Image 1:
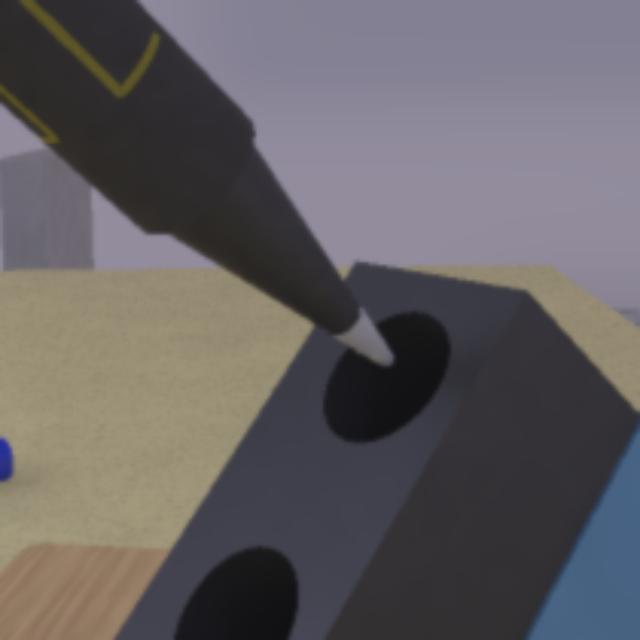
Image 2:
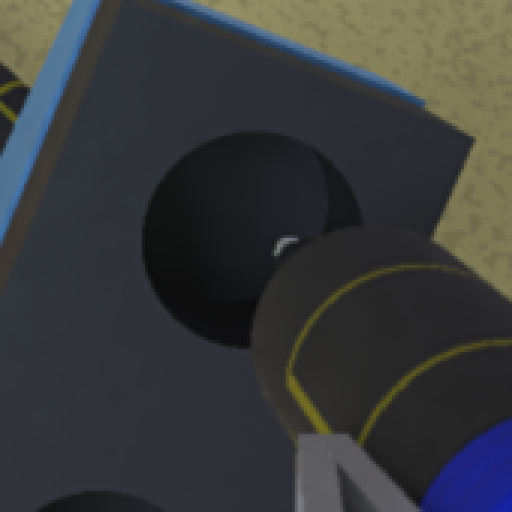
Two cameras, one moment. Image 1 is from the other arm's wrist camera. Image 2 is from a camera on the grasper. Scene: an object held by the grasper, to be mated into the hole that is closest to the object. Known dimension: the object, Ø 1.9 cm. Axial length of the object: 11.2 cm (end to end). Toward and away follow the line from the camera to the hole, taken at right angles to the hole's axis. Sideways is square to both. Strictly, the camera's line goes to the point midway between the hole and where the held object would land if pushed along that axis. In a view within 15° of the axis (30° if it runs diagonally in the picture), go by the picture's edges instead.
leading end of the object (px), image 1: (387, 360)
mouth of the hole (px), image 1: (384, 375)
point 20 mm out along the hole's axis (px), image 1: (298, 294)
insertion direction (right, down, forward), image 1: [0.63, 0.61, 0.48]
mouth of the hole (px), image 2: (252, 240)
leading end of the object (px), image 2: (286, 247)
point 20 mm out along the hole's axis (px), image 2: (276, 275)
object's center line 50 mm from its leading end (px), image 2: (389, 362)
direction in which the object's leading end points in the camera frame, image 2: [0.03, -0.16, 0.99]
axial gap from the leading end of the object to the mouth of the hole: 3 mm
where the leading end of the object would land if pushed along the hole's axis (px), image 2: (282, 242)
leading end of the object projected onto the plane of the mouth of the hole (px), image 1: (401, 373)

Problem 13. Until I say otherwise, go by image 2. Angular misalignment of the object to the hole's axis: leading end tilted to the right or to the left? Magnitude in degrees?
left, 2.1 degrees

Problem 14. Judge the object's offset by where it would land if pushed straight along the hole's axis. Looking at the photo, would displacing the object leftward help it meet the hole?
Yes

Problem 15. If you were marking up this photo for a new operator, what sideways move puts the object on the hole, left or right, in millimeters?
Left, 3 mm

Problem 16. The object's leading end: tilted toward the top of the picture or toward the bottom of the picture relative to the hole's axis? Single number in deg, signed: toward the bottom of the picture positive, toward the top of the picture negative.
-1.0

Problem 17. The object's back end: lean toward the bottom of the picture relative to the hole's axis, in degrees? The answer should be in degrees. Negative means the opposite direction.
1.0
